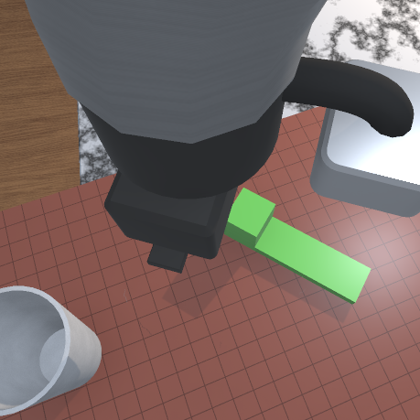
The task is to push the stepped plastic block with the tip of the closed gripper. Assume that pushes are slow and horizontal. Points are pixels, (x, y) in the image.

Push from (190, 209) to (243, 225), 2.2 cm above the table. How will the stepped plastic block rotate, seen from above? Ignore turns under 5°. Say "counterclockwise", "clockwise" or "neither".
neither

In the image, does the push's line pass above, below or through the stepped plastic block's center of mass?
Through it

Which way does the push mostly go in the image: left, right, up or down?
right
